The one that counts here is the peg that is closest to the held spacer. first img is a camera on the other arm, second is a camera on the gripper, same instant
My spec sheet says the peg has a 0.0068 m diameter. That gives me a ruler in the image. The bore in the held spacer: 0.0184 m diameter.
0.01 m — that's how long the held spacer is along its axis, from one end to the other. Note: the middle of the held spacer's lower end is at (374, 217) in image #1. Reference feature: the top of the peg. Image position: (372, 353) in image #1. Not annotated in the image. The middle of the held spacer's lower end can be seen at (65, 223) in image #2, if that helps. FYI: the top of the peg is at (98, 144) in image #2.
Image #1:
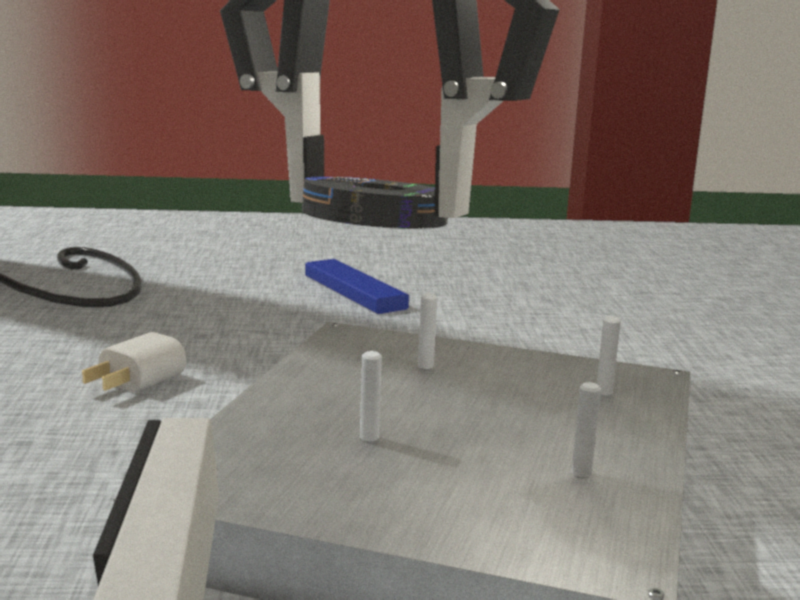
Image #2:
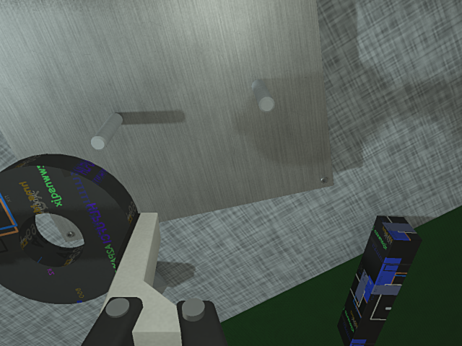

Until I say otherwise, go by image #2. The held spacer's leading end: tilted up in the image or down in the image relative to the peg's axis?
Down

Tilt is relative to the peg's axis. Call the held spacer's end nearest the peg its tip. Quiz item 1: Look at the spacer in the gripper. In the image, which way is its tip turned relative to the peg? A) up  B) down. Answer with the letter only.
B

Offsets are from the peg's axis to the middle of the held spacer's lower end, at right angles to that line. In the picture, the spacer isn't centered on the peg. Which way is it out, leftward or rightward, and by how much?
Rightward, 2.7 mm

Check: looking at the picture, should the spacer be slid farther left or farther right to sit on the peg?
Farther left

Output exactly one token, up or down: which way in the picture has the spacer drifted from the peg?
down

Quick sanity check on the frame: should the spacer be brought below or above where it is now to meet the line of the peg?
Above
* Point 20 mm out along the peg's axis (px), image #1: (373, 298)
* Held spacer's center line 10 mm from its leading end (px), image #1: (377, 186)
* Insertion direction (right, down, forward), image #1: [-0.04, 0.95, 0.30]
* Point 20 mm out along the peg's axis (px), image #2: (83, 165)
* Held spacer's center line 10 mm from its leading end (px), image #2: (51, 240)
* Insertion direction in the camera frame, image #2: [-0.05, -0.47, 0.88]
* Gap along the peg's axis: 49.6 mm
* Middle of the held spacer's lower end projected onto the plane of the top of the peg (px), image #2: (106, 155)
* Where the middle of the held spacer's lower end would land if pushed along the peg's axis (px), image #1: (370, 360)

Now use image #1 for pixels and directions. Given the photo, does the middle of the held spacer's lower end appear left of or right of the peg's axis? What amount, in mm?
Left, 0.6 mm

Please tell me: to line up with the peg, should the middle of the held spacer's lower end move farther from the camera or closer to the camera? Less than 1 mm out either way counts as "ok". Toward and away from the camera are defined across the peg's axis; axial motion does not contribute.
Farther
